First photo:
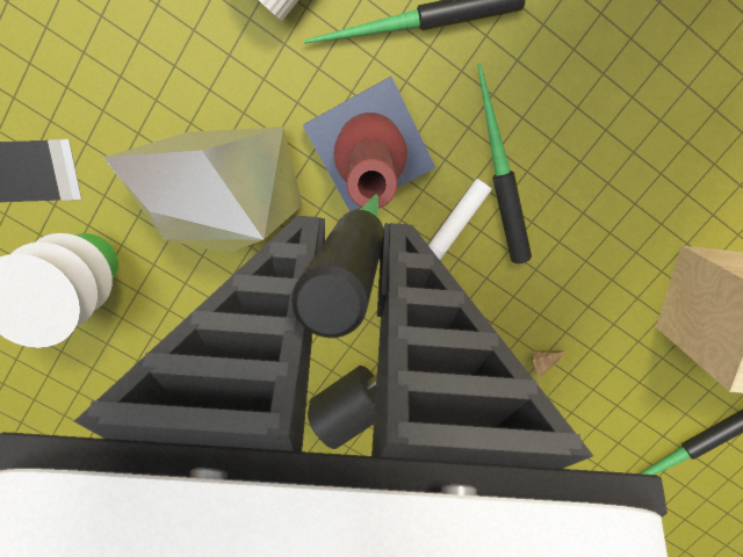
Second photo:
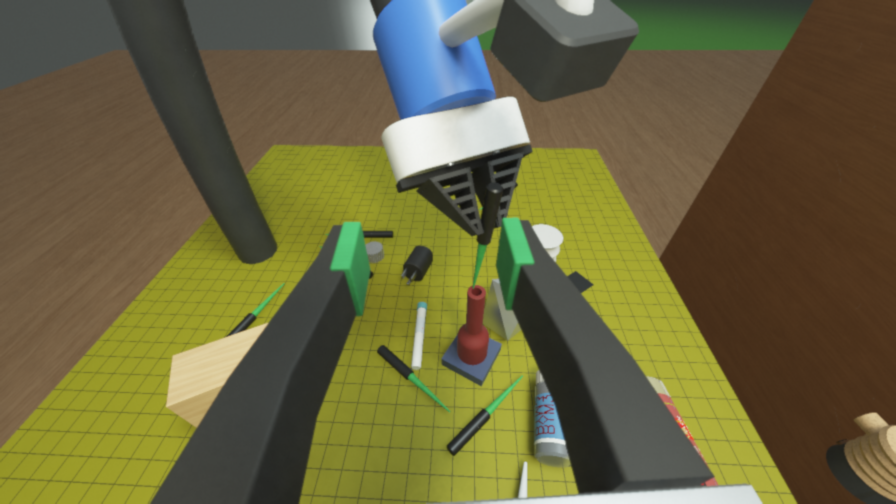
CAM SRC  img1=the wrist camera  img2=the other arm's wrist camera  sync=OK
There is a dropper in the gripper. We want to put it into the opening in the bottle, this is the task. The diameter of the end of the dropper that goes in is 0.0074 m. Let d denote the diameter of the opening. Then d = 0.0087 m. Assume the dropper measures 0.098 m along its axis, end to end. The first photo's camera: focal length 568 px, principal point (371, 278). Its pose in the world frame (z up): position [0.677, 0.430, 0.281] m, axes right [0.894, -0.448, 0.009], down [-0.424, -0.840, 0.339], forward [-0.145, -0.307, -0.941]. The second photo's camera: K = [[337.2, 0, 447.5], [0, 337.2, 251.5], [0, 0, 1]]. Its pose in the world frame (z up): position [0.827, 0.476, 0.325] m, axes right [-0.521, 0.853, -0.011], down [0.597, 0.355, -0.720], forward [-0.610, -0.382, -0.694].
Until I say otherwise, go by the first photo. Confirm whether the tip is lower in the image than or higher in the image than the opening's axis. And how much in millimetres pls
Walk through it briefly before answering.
Tip at (376, 196), opening at (372, 184)
Gap along the axis ≈ 2.7 mm
Pushed straight in, it lands at (375, 195)
Its miss has a component of 10.4 px down in the image
Scale that way ≈ 3.25 px/mm
Offset = 10.4 / 3.25 = 3.2 mm
Answer: Lower, 3.2 mm

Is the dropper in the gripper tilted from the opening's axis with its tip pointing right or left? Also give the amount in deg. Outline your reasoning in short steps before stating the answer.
Tip at (376, 196)
50 mm back along its center line: (360, 231)
If it were straight, that would be at (379, 243)
The difference has a component of 19.0 px left
At about 4.58 px/mm, that's 19.0 / 4.58 = 4.1 mm
Its tail end leans asin(4.1 / 50) = 5° that way, so its tip points right
Answer: Right, 5°

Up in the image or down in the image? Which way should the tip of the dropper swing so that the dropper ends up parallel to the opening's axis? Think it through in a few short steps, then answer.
Tip at (376, 196)
50 mm back along its center line: (360, 231)
If it were straight, that would be at (379, 243)
The difference has a component of 11.7 px up in the image
At about 4.42 px/mm, that's 11.7 / 4.42 = 2.6 mm
Its tail end leans asin(2.6 / 50) = 3° that way, so its tip points down in the image
Answer: Up
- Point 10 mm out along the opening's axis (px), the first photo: (372, 191)
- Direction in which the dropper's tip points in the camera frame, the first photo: [0.07, -0.29, 0.95]
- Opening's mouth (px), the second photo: (476, 291)
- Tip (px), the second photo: (473, 287)
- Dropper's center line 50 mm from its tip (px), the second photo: (482, 243)
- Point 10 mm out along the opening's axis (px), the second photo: (477, 283)
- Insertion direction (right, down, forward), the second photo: [0.01, 0.72, 0.69]
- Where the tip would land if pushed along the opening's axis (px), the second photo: (473, 289)
